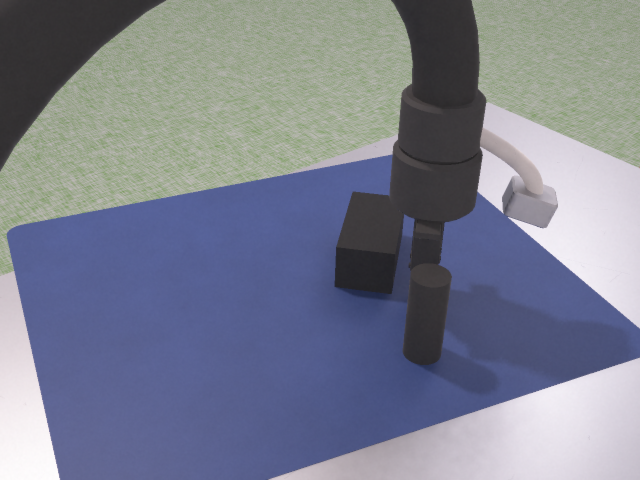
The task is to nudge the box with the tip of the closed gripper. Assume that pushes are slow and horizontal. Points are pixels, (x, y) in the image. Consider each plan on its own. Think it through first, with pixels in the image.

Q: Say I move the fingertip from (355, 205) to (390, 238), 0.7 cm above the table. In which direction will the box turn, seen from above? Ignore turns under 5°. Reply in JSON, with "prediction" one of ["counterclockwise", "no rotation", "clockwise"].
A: Center of mass: (371, 240)
Looking along the push, its line passes 3.2 cm left of the center of mass.
Pushing on the left turns it clockwise.
Answer: {"prediction": "clockwise"}

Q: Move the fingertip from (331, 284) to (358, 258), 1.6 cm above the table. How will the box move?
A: Center of mass: (371, 240)
The line of the push goes through the center of mass.
That leaves almost no lever to turn it.
Answer: It slides along with almost no turn.
